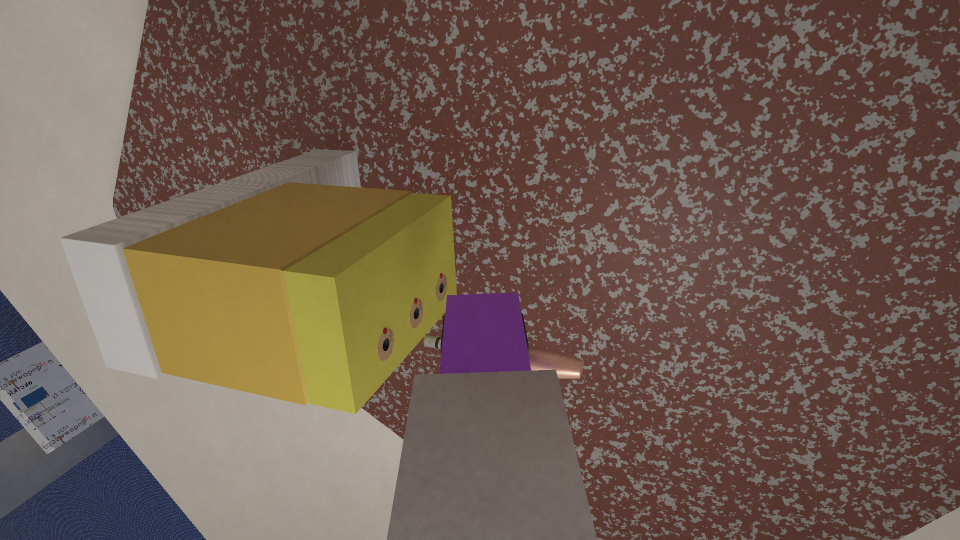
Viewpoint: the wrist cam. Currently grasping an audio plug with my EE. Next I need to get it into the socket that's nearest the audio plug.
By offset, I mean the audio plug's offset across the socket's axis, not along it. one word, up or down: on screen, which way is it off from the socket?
up
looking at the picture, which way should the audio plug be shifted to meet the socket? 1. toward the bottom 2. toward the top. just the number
1
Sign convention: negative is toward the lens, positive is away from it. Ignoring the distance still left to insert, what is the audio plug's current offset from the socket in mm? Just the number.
2
